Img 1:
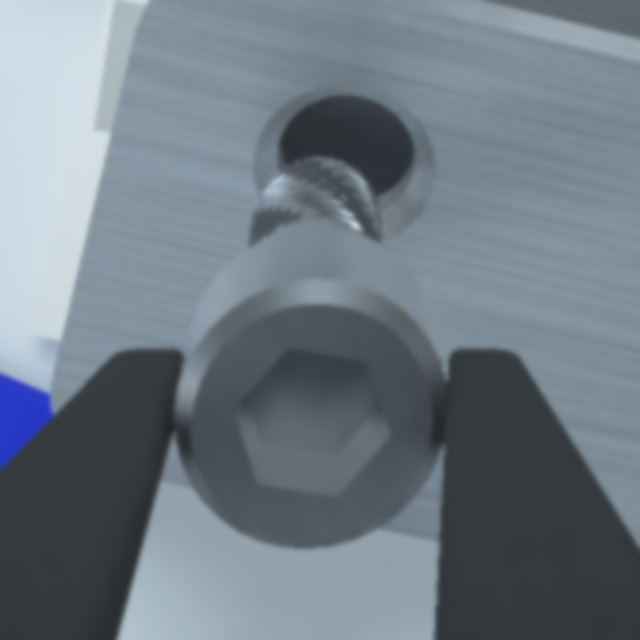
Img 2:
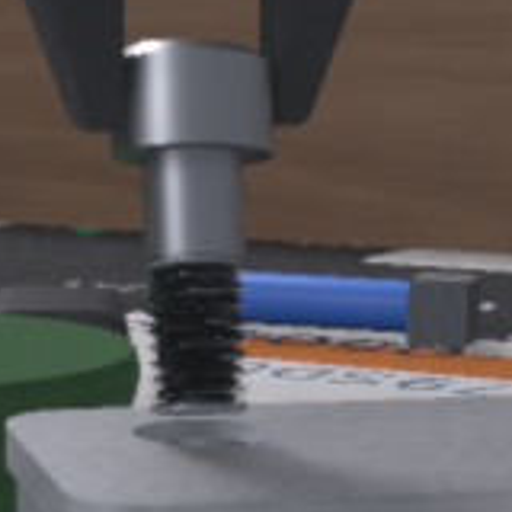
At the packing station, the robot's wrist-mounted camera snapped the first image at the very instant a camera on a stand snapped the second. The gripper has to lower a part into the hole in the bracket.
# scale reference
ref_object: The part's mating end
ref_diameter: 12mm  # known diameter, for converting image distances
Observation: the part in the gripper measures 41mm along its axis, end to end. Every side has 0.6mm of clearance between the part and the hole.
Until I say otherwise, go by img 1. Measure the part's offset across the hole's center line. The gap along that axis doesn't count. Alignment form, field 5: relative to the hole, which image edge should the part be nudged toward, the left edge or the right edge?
Right edge
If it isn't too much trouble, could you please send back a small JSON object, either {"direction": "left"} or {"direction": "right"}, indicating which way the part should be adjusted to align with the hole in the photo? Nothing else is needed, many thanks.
{"direction": "right"}
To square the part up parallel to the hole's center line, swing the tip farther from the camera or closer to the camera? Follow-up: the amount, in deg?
13° closer
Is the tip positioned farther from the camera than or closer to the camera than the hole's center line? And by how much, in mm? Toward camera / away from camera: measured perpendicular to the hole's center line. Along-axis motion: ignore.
3.7 mm farther
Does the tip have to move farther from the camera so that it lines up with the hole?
no
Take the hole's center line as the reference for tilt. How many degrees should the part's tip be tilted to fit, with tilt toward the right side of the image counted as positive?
3°
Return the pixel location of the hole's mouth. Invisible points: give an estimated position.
[344, 168]
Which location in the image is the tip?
[316, 218]
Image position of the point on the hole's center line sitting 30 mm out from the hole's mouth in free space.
[315, 371]
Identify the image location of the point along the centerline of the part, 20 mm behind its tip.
[315, 302]
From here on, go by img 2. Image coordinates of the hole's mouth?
[204, 431]
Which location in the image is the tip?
[199, 413]
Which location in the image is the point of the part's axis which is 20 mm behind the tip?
[194, 238]
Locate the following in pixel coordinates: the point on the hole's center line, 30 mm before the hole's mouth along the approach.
[203, 171]
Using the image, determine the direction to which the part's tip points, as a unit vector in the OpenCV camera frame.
[0.02, 1.00, 0.07]
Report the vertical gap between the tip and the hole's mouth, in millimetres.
3.0
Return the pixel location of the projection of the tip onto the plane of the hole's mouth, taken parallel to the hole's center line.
[199, 438]
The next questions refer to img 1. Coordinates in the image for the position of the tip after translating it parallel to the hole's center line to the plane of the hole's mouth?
[319, 201]
